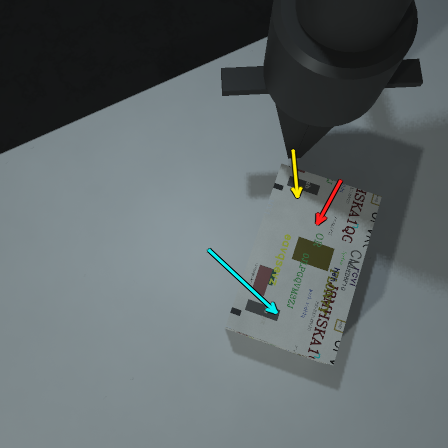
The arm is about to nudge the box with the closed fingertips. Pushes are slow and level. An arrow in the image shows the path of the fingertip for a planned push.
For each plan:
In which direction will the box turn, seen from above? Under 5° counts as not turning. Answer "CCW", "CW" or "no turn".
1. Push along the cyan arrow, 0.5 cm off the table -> CCW
